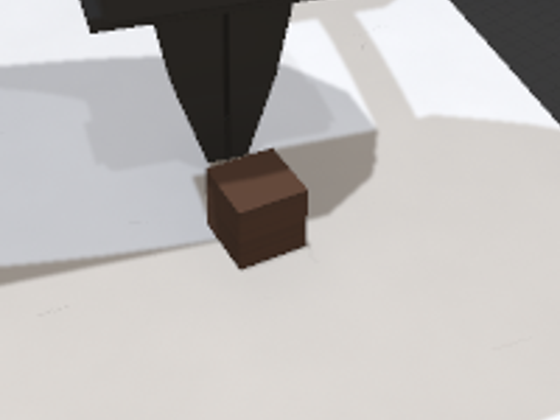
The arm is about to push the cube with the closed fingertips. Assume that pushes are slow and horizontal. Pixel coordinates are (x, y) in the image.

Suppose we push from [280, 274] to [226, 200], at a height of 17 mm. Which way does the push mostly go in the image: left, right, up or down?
up

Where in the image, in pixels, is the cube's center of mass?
[256, 207]

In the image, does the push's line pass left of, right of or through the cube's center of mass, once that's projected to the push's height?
Left of it

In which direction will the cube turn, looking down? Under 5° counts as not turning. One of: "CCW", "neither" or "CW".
CW
